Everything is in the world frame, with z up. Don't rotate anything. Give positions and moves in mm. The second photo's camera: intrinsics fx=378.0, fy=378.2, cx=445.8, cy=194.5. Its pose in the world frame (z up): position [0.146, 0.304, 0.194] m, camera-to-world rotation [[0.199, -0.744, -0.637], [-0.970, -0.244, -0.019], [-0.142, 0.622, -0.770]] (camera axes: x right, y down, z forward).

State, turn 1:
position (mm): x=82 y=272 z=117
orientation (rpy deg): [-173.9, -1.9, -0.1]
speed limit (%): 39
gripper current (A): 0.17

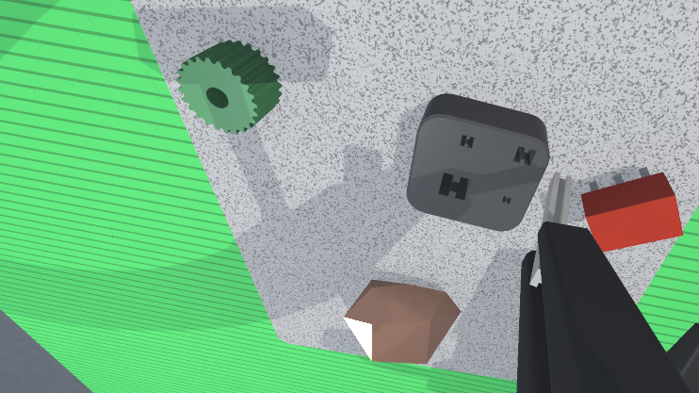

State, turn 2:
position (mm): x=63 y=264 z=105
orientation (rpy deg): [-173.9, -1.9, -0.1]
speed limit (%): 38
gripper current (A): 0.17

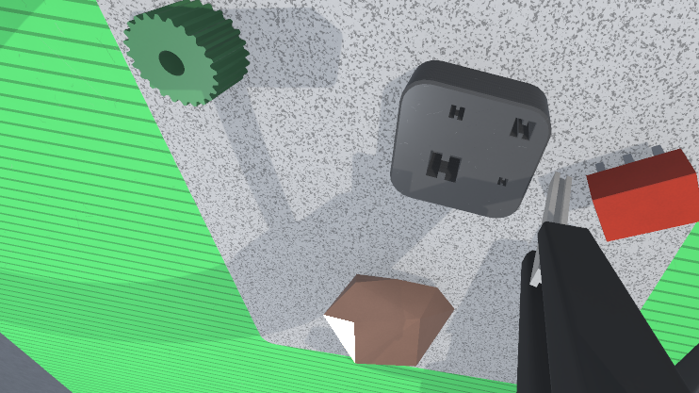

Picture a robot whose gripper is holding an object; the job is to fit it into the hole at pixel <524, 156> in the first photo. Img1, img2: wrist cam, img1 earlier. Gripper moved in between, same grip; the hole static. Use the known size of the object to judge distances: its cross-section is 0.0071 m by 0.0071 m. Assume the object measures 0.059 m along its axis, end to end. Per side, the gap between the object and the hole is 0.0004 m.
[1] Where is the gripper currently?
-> x=63 y=264 z=105

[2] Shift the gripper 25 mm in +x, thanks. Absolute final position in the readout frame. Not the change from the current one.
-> x=88 y=264 z=105
